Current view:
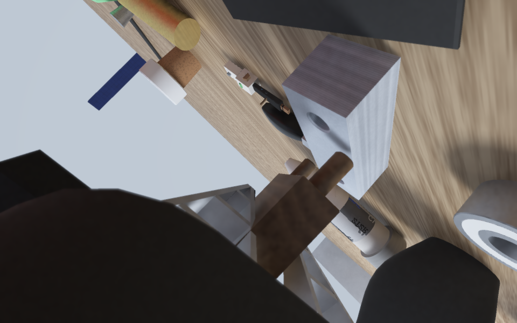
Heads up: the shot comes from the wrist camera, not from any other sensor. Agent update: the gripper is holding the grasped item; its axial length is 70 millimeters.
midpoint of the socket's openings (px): x=328, y=155
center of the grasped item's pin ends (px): x=324, y=160
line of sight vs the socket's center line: 75 degrees
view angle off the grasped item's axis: 77 degrees
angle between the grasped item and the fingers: 74 degrees
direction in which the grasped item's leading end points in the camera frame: [0.70, -0.71, 0.05]
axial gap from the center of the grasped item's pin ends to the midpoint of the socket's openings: 1.5 mm
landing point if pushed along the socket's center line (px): x=327, y=158
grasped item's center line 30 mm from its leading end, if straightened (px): x=274, y=216
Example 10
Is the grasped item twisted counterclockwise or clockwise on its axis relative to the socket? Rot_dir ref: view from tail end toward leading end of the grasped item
clockwise
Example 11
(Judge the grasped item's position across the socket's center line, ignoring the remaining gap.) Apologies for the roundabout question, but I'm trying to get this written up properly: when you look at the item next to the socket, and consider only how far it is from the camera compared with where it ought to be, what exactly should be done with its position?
Move it closer to the camera
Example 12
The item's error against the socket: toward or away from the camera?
Away
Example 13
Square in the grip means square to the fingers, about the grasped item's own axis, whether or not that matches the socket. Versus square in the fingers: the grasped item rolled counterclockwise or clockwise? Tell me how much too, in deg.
counterclockwise, 12 degrees
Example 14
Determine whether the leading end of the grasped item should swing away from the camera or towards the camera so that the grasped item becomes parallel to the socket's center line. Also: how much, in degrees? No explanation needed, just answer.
away, 1 degree
